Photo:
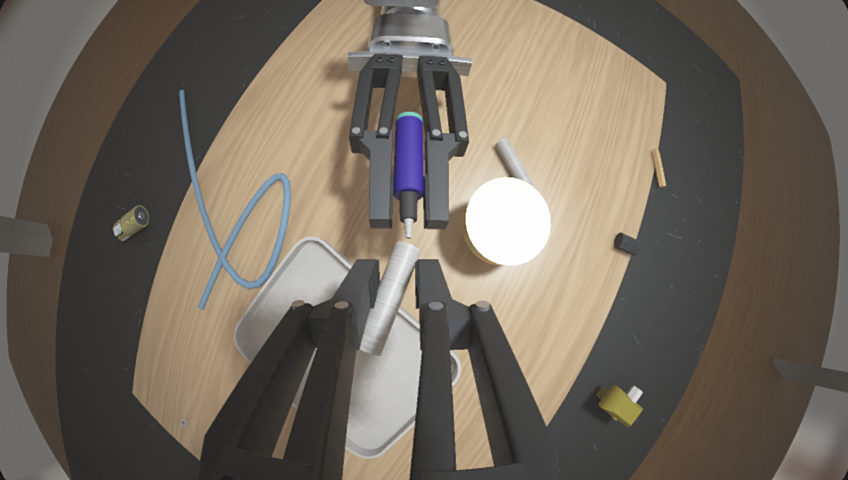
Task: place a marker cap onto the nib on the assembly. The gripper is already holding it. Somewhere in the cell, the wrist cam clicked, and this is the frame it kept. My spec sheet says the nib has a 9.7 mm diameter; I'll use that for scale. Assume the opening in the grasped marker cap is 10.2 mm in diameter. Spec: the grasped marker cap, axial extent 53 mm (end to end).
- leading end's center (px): x=408, y=246
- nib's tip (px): x=408, y=237
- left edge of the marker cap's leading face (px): x=396, y=242
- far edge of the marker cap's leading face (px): x=408, y=249
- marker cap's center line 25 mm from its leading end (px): x=389, y=295
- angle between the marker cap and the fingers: 60°
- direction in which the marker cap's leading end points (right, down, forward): [0.35, -0.90, 0.27]
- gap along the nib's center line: 5.1 mm
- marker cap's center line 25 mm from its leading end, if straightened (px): x=409, y=298
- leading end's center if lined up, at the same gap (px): x=408, y=247
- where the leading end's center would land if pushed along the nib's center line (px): x=408, y=236
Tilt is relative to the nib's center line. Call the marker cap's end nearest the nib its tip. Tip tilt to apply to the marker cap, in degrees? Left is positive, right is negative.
+21°
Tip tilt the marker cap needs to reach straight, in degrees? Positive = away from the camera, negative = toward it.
+4°
